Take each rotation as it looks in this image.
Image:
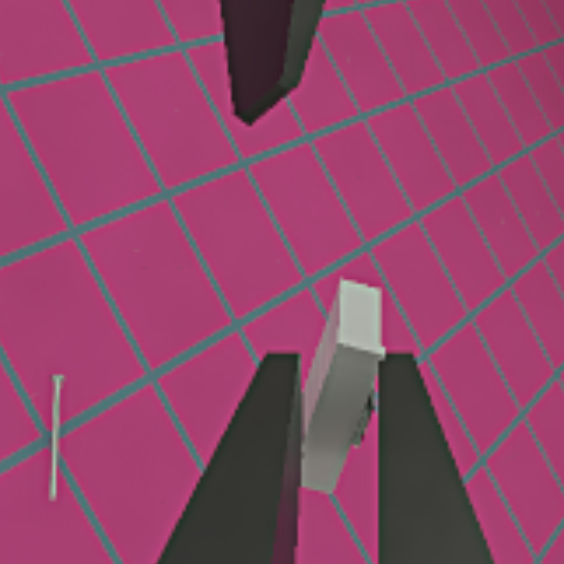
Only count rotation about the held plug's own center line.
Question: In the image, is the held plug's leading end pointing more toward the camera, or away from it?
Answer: Away

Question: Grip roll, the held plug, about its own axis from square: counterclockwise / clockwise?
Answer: Clockwise

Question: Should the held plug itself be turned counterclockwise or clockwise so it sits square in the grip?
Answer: Counterclockwise
